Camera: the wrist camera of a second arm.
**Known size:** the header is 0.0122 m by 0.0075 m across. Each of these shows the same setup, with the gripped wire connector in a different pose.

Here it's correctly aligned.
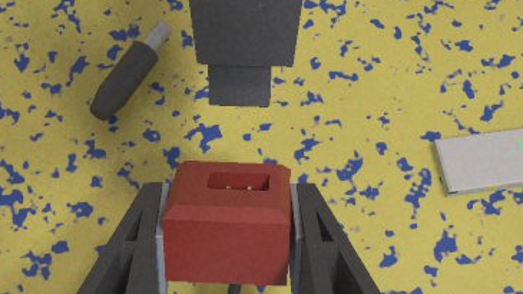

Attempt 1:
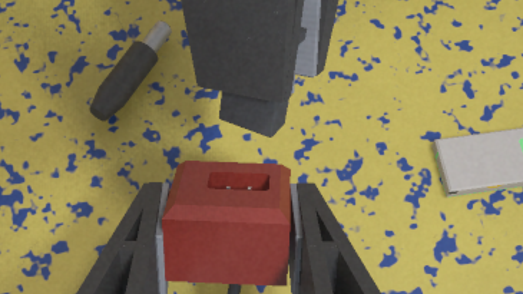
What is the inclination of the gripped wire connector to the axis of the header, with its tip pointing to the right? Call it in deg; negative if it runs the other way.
-6

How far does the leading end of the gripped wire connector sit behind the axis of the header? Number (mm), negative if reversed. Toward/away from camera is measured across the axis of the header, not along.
0.6

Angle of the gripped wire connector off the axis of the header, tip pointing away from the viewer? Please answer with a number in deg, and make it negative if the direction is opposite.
9

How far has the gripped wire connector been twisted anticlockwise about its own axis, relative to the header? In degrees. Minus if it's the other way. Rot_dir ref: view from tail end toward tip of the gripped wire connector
-22
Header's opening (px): (238, 181)

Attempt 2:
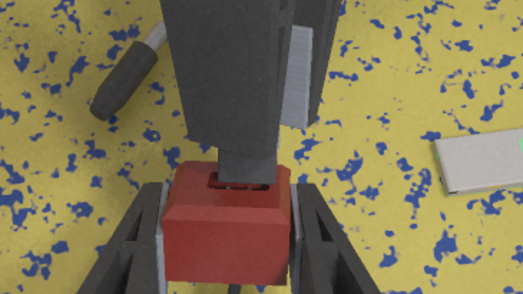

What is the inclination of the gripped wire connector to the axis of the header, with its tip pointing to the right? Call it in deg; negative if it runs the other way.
0

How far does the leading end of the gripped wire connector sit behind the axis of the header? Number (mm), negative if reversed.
1.7

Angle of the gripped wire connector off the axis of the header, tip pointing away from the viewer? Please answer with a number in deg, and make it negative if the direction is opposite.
0

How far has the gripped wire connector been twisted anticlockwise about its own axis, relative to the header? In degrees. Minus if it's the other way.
-1
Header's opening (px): (238, 181)

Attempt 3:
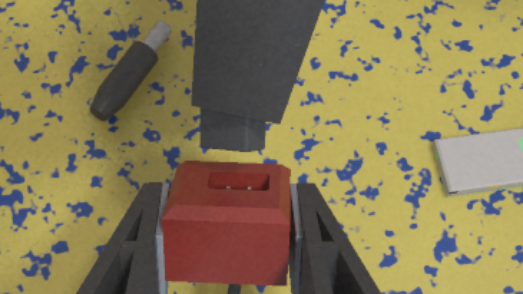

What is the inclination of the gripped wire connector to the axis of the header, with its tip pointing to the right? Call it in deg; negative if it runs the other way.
-1

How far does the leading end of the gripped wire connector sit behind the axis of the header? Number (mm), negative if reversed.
-0.5

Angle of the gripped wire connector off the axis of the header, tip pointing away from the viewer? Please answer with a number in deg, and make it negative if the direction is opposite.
-18

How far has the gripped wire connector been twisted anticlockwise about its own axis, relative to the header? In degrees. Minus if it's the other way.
-32
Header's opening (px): (238, 181)

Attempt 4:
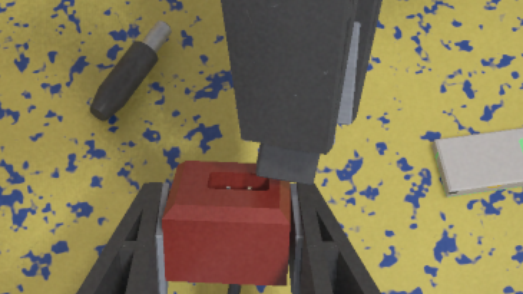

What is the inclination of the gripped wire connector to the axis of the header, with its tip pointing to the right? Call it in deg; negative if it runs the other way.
-9

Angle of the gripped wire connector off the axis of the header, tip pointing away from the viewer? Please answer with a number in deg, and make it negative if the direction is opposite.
-2

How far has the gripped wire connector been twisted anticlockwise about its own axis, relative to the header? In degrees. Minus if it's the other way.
1
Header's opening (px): (238, 181)

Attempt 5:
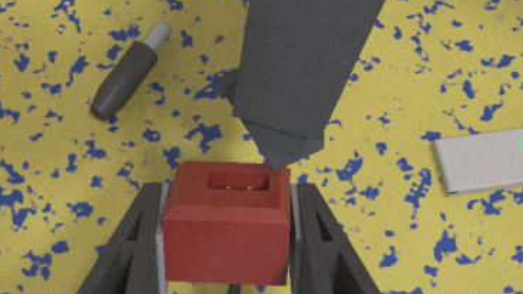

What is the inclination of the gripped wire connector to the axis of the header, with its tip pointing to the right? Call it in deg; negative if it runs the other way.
31

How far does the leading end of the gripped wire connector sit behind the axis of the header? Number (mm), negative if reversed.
1.5

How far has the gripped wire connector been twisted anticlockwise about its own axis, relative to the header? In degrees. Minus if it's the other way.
-4
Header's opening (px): (238, 181)

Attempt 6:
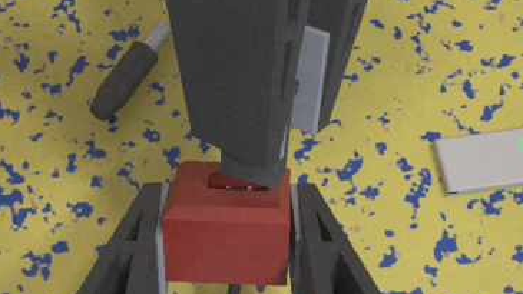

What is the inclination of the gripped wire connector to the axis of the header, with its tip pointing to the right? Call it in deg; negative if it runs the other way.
-3

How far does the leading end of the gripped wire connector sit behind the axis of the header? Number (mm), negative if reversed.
-4.0

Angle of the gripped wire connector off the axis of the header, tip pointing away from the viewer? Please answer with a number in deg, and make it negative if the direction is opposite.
8

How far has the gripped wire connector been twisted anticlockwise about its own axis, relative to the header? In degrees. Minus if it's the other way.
-18
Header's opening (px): (238, 181)

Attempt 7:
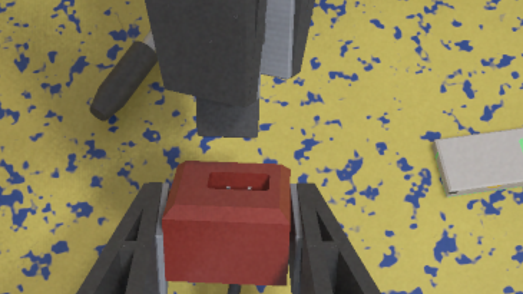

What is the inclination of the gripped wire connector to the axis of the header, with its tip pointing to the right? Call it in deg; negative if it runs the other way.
0

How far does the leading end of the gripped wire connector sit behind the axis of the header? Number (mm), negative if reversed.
-2.0

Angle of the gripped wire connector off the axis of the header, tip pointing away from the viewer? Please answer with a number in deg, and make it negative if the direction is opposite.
0

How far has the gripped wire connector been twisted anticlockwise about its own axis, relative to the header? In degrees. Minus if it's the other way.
0
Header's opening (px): (238, 181)
